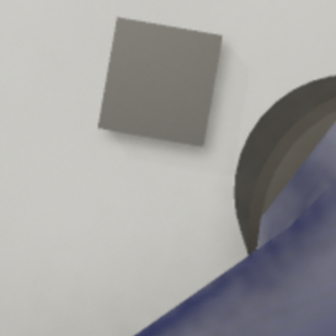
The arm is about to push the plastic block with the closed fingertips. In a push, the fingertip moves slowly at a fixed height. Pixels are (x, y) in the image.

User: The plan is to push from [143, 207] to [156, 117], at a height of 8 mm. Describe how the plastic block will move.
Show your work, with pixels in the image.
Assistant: In the image, it goes mostly up.
The center of mass is at [160, 80].
The push's line passes through the center of mass.
Pushing up, through the center of mass, slides it with almost no turn.
Answer: It slides along with almost no turn.
